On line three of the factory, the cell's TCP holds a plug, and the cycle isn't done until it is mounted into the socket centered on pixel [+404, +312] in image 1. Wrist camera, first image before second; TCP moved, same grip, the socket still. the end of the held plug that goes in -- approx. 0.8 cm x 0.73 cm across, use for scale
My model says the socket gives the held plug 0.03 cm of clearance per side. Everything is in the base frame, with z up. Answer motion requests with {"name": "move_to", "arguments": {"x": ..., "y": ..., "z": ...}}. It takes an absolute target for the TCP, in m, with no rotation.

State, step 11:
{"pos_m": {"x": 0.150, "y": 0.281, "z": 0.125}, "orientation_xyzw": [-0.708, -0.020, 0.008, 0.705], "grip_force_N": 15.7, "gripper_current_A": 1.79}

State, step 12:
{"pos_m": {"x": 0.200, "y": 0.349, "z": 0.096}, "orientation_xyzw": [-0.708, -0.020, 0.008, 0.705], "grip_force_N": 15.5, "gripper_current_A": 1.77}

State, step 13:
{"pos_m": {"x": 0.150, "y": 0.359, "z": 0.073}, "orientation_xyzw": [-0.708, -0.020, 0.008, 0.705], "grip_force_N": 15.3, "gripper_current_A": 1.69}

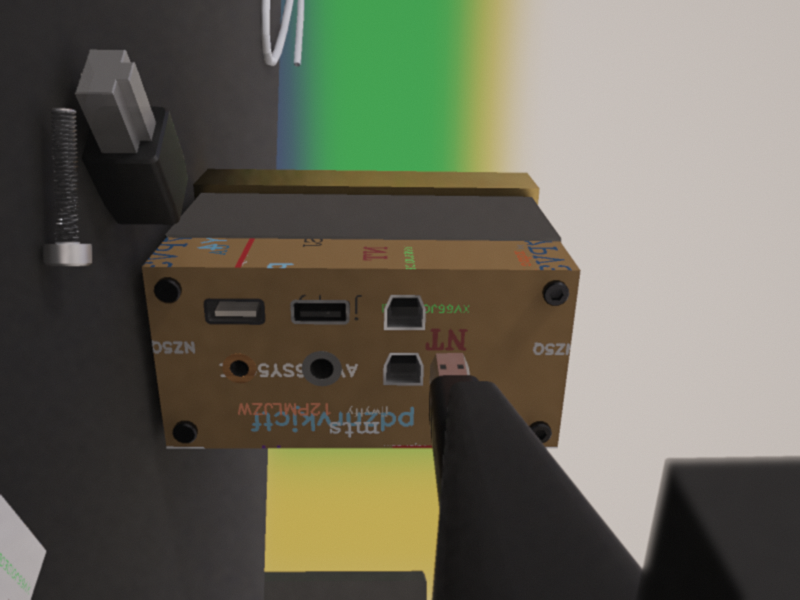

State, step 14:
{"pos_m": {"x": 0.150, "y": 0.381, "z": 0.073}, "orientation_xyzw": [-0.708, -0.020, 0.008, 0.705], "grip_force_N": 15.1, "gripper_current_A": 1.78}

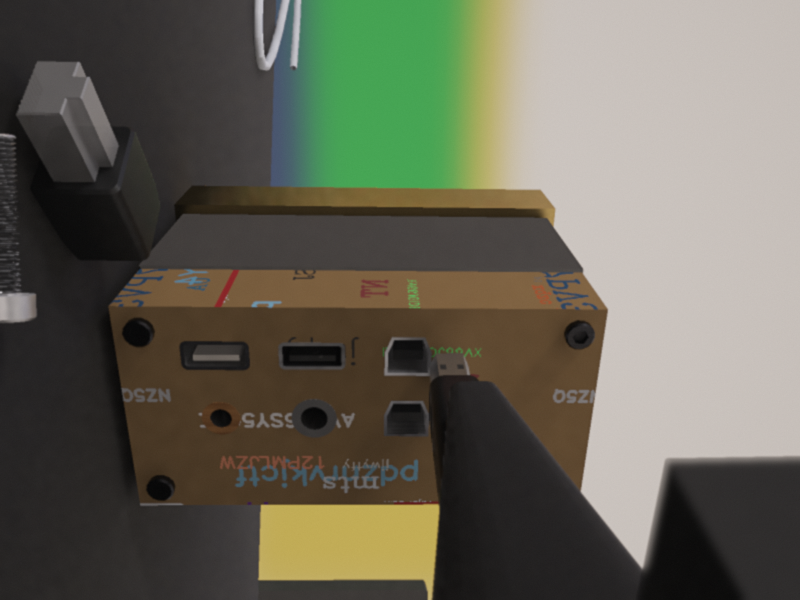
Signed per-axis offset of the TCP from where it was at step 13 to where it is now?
{"x": 0.000, "y": 0.022, "z": 0.000}
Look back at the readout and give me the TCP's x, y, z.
{"x": 0.150, "y": 0.381, "z": 0.073}
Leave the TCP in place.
{"name": "move_to", "arguments": {"x": 0.150, "y": 0.381, "z": 0.073}}
